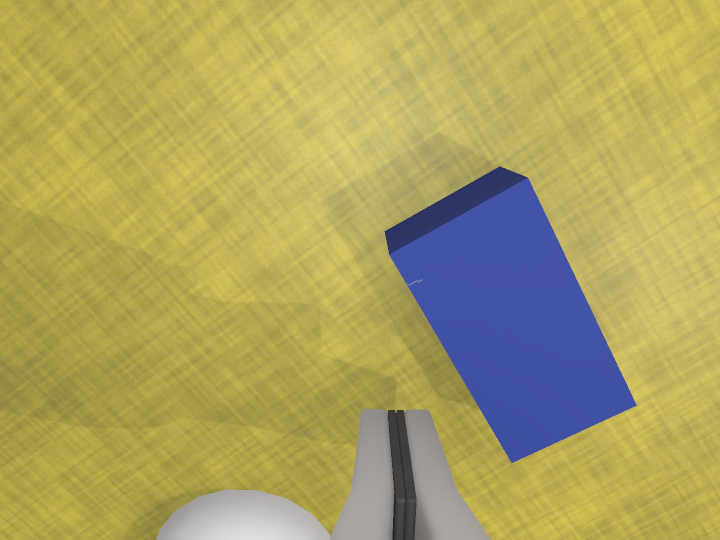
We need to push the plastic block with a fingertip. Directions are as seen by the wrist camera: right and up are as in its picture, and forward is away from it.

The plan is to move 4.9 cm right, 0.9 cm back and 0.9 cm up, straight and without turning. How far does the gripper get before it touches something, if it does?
About 1.3 cm

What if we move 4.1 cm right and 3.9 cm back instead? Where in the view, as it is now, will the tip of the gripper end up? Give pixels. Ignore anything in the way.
(629, 518)

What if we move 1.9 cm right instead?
(464, 444)
